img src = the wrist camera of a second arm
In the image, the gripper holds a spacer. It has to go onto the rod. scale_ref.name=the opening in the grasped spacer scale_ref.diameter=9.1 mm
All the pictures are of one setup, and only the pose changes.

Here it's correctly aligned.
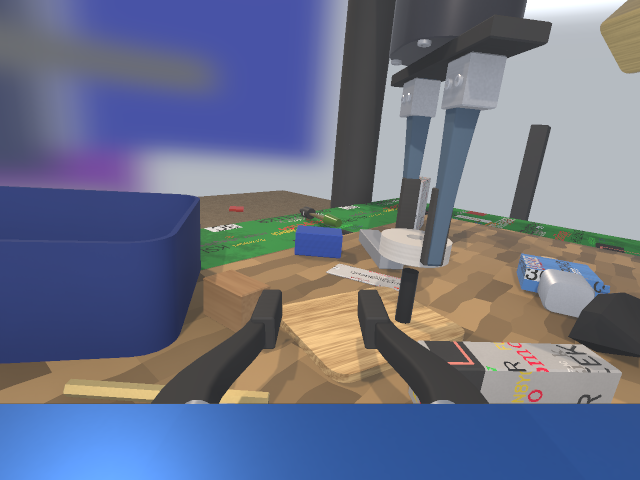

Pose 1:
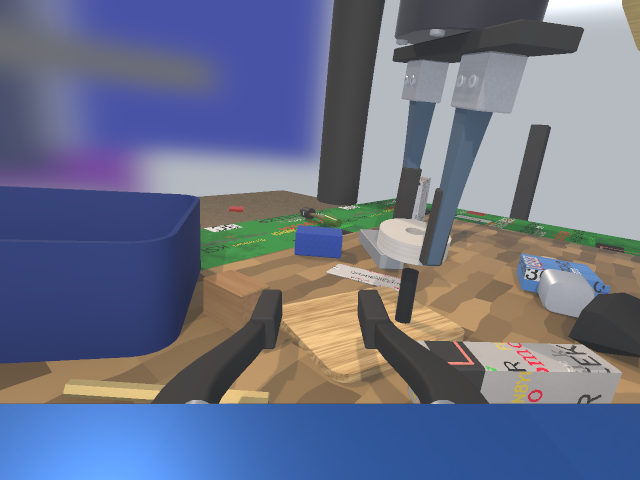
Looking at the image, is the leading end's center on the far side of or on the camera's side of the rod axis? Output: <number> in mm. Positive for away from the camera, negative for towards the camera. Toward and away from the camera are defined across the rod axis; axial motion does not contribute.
-1

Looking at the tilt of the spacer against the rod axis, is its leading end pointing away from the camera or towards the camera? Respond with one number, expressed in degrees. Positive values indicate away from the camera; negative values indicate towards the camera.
8

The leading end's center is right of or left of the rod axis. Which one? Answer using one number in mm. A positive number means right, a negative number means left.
-2

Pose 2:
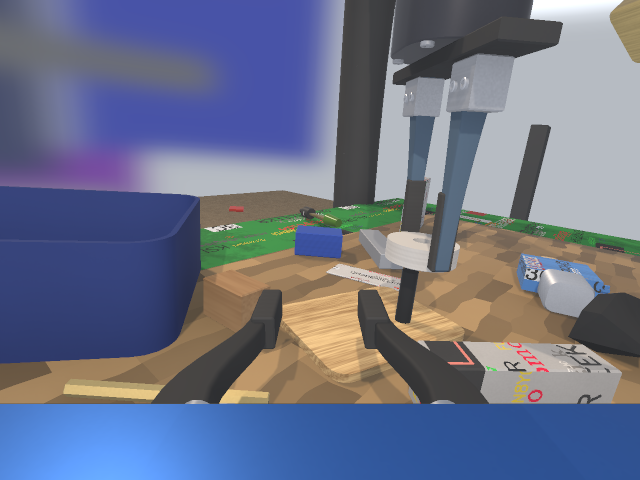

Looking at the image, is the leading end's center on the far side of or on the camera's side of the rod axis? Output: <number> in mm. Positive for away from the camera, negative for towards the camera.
-3

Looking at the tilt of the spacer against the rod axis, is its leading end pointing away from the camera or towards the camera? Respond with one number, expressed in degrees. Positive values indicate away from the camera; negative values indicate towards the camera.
0

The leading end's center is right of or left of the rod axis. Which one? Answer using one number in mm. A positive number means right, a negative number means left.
3
